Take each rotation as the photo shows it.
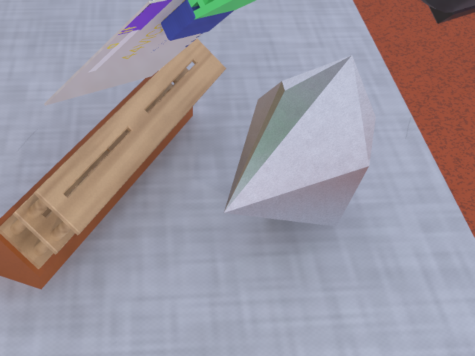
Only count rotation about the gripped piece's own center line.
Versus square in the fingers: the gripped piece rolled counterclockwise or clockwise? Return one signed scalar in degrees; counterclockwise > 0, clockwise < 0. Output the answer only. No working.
0
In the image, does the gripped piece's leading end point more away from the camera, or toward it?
Away
